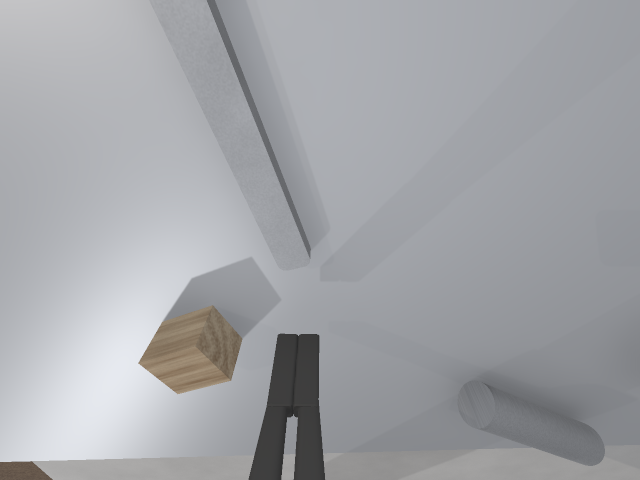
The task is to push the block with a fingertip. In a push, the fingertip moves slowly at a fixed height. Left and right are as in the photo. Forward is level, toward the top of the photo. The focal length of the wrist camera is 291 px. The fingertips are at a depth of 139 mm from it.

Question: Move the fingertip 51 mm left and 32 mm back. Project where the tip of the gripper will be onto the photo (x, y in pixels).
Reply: (206, 377)

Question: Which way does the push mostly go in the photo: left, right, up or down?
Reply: left

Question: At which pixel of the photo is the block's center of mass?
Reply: (195, 349)

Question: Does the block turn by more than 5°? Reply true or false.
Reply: true

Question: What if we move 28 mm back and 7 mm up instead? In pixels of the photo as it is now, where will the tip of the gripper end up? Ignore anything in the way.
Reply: (300, 386)

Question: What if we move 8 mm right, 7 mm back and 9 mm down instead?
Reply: (315, 334)

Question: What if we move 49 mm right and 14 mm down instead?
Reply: (395, 318)

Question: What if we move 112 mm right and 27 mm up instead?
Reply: (576, 398)

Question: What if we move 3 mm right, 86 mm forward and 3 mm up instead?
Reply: (298, 167)
